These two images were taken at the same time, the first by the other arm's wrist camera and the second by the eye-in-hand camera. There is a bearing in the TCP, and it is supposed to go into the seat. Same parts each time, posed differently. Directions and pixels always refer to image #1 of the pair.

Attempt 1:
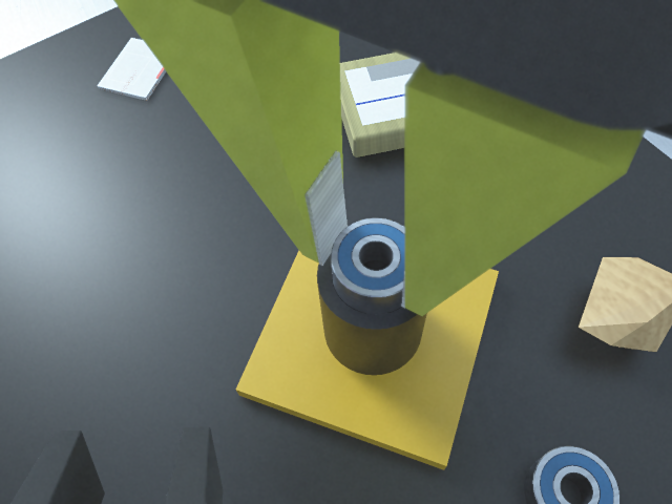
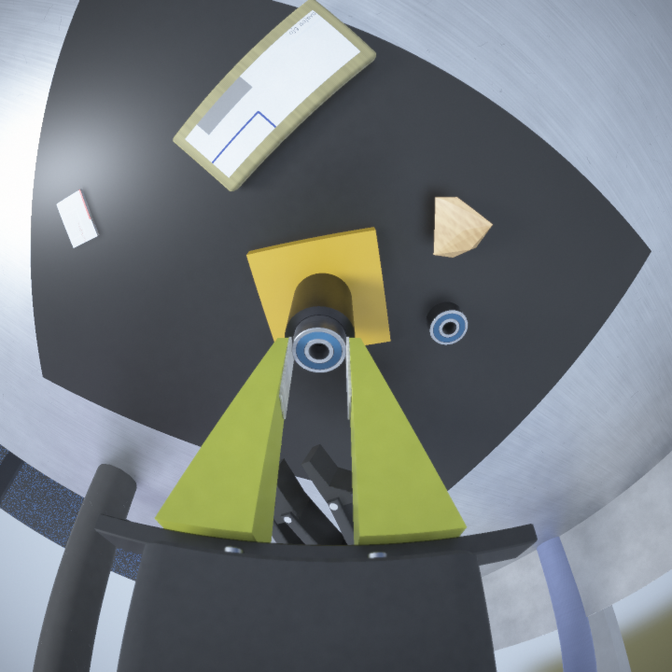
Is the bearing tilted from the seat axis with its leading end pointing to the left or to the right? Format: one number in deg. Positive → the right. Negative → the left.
0

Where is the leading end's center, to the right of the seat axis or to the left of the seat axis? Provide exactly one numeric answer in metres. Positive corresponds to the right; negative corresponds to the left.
0.0000

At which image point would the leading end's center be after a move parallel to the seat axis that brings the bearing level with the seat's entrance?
(375, 274)

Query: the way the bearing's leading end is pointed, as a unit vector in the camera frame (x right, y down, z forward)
[0.04, 0.49, 0.87]

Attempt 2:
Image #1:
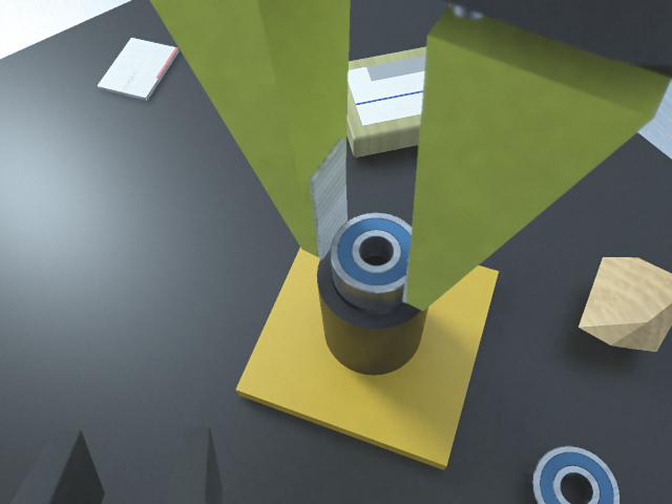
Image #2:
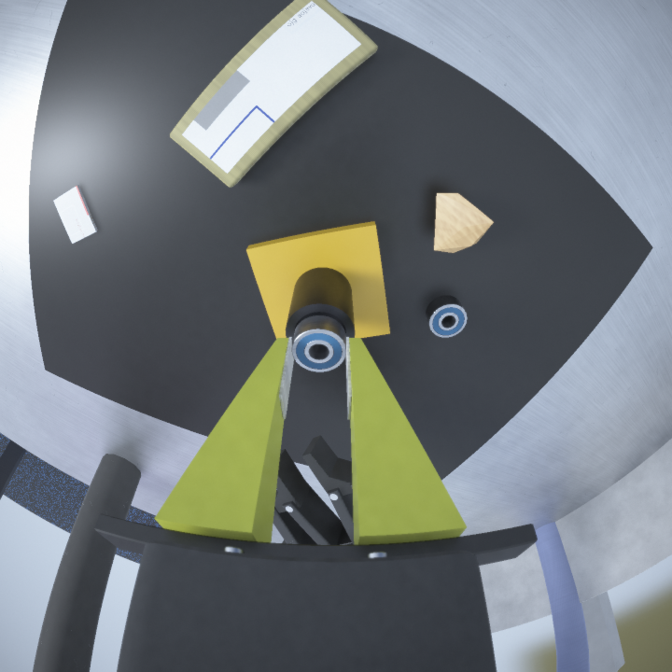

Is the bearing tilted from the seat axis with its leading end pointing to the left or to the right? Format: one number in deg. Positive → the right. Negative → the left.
0

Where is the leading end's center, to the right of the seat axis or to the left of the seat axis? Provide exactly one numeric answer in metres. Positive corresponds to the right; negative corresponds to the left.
0.0000

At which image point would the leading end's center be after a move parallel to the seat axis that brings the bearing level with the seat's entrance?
(375, 274)

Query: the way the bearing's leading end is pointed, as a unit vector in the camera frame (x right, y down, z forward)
[0.04, 0.49, 0.87]

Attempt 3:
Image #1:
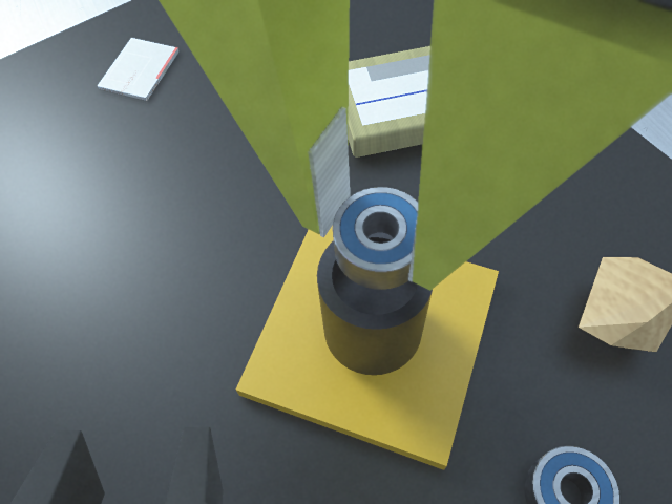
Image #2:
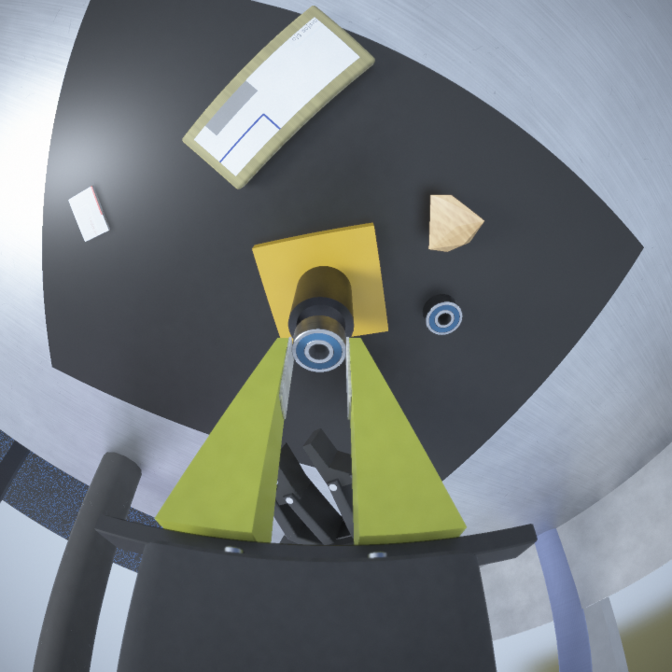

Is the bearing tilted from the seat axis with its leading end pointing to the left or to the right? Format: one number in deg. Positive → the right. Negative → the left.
1

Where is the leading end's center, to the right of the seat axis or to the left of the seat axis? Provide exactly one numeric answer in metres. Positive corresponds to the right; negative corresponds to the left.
0.0009

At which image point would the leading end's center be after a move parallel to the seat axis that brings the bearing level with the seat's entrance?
(378, 269)

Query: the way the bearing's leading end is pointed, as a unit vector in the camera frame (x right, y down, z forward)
[0.05, 0.46, 0.89]

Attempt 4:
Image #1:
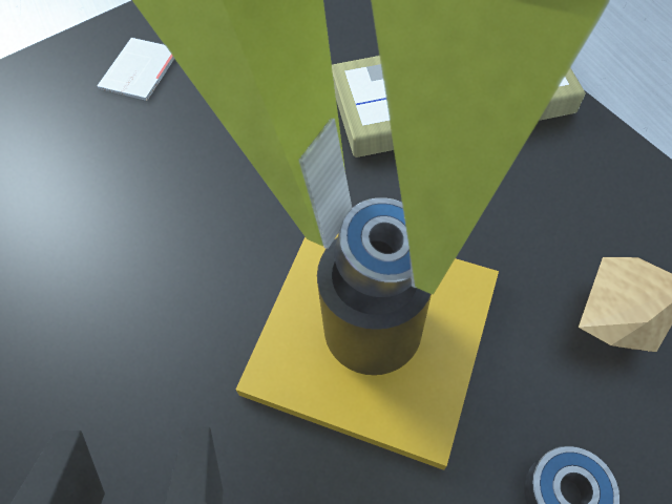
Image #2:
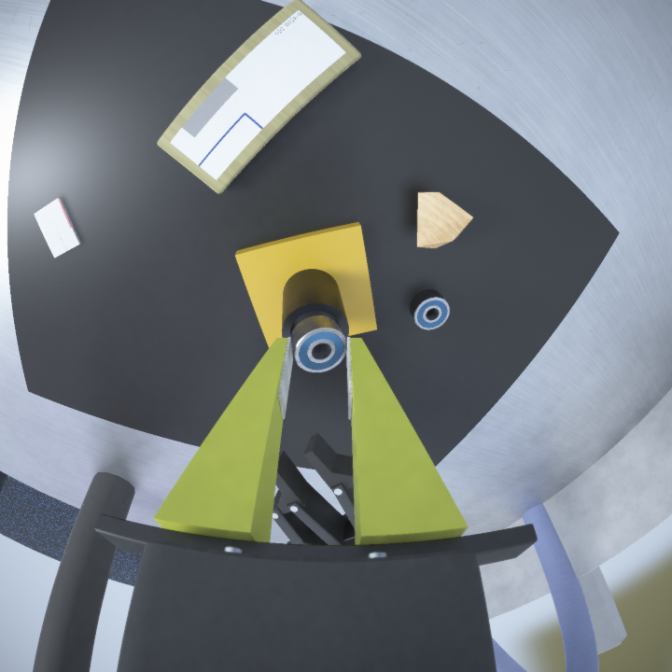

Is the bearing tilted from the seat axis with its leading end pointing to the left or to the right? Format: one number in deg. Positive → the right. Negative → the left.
-10

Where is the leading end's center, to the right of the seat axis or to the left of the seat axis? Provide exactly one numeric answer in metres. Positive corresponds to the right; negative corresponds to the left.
0.0006

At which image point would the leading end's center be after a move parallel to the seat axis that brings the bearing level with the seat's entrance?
(377, 268)

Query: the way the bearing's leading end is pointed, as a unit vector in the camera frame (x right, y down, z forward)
[-0.13, 0.42, 0.90]

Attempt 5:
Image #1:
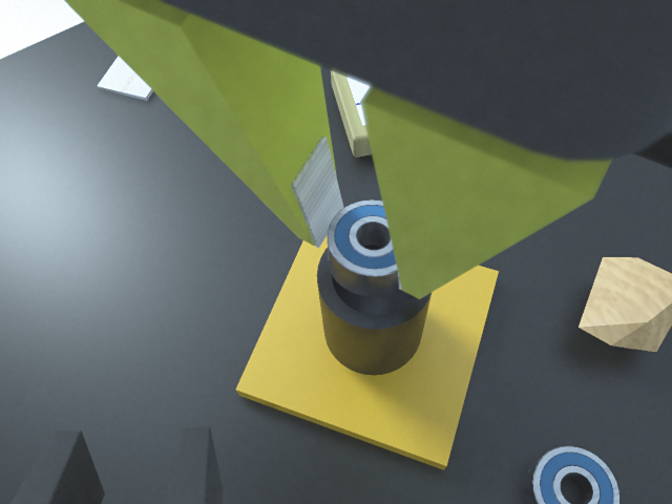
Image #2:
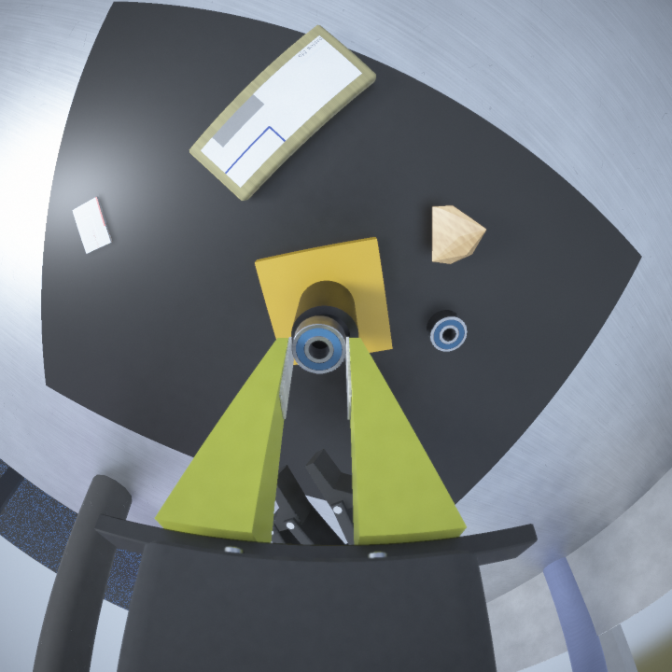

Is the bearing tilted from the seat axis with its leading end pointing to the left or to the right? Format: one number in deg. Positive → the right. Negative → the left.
-2

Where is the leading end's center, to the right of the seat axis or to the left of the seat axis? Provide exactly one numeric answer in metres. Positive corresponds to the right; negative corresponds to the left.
-0.0012

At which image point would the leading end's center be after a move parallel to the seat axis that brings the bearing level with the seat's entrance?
(371, 267)

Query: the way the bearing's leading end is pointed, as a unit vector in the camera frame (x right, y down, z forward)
[0.00, 0.55, 0.83]

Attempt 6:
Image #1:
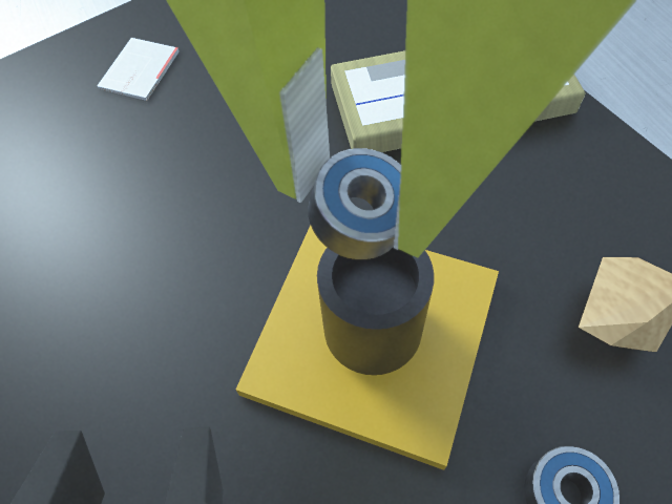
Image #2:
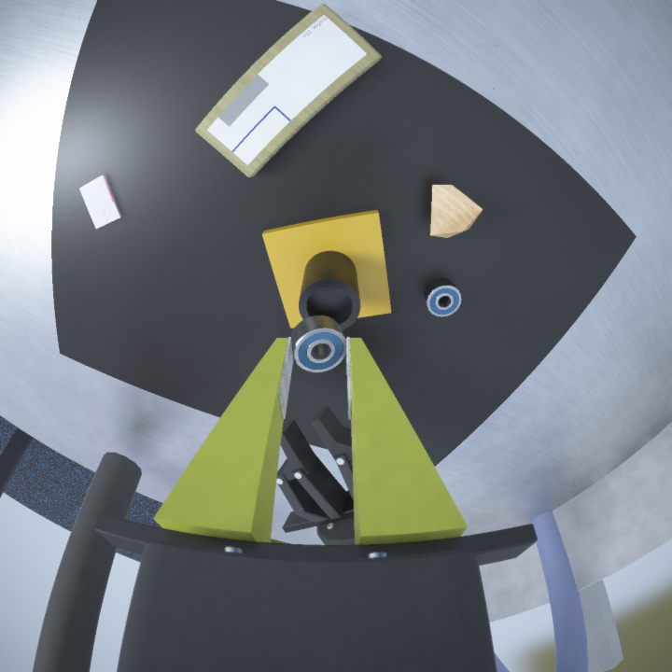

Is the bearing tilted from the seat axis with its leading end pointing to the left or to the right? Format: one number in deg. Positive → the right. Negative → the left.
-13

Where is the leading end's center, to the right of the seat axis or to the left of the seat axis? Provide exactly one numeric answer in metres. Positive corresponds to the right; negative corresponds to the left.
-0.0050

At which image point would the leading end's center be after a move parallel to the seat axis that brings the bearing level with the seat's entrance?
(357, 266)

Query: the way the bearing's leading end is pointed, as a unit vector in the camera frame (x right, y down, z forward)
[-0.18, 0.39, 0.90]
